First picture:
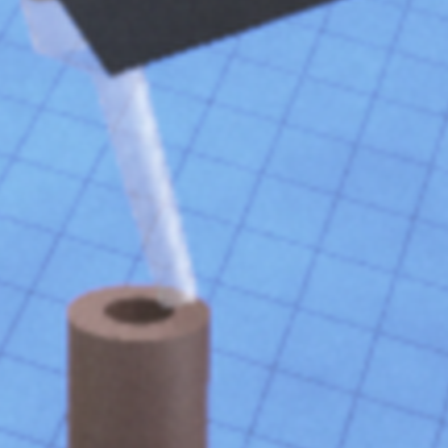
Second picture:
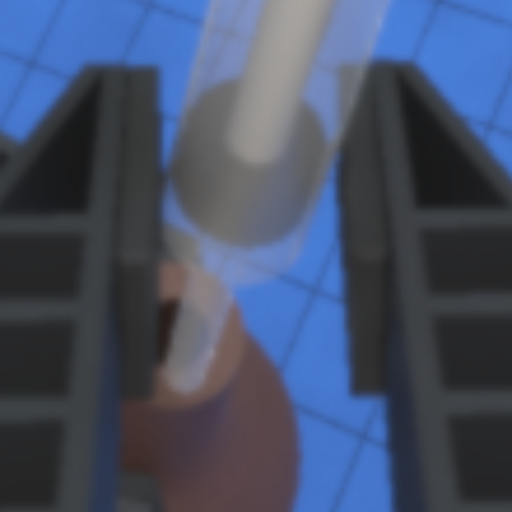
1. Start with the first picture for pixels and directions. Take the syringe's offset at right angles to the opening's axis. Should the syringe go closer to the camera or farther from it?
Closer

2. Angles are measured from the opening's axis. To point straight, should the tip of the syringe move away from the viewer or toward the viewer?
away

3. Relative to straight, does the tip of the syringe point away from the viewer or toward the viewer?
toward

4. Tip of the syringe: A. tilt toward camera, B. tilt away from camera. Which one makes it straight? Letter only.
B

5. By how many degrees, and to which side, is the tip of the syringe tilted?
15° to the right

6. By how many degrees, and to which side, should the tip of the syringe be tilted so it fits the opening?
15° to the left

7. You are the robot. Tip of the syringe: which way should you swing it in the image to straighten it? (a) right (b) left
b

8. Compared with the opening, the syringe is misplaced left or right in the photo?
Right
